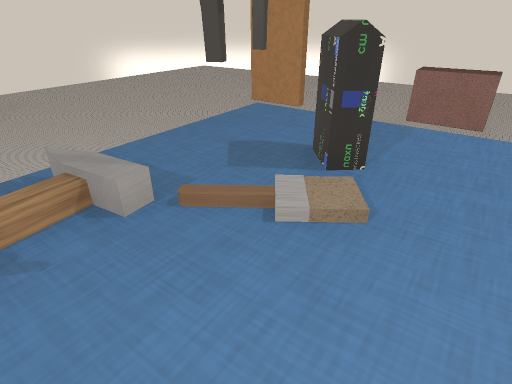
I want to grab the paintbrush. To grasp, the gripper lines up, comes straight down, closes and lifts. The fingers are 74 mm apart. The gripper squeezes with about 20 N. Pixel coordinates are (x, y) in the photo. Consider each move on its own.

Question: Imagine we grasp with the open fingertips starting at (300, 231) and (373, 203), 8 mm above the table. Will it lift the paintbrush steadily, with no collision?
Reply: No

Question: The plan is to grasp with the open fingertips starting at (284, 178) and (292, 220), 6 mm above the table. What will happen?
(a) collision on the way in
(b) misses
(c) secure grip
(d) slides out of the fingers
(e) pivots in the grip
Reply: c

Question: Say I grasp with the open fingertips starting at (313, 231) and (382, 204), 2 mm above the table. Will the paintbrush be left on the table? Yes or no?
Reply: Yes

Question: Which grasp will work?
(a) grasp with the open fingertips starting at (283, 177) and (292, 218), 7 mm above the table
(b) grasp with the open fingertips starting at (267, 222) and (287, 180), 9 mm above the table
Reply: (a)

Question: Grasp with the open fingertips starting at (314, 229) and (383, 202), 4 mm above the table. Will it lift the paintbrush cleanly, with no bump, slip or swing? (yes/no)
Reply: no

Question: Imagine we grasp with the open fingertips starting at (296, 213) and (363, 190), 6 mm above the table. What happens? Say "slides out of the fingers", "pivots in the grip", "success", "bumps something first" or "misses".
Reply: bumps something first

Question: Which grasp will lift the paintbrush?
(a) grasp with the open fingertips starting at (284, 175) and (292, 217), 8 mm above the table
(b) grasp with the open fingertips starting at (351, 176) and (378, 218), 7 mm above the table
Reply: (a)
